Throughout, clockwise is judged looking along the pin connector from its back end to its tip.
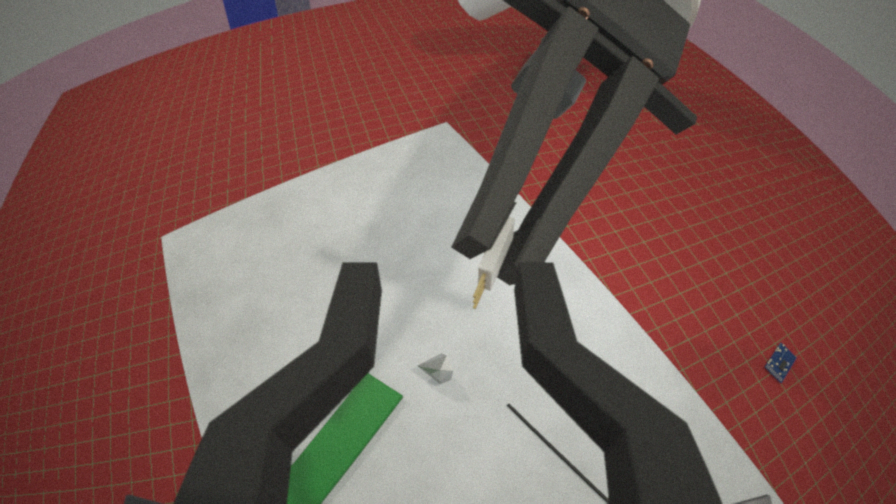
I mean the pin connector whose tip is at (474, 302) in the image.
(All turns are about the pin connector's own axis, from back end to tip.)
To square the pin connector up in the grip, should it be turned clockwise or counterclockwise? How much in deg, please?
27 deg counterclockwise

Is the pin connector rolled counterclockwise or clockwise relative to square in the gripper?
Clockwise
